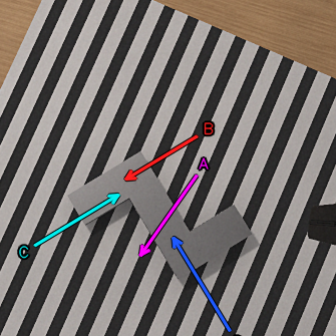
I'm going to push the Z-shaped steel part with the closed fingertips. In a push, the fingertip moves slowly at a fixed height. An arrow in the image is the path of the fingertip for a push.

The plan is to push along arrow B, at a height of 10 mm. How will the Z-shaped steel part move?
It slides, and turns counterclockwise by about 20° (seen from above).
